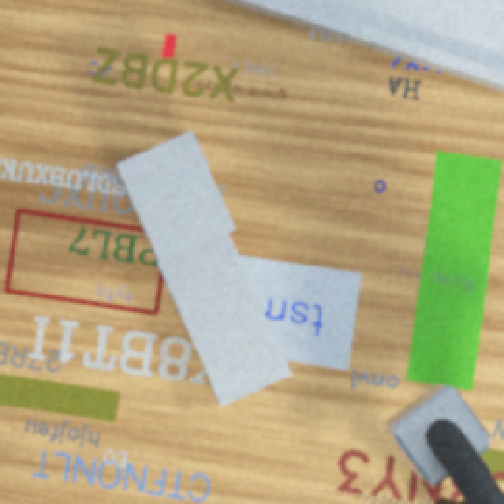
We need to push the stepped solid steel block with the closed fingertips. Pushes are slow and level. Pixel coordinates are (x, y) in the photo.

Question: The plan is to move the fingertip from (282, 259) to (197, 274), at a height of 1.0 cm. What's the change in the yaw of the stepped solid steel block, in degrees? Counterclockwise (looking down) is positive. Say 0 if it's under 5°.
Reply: -31
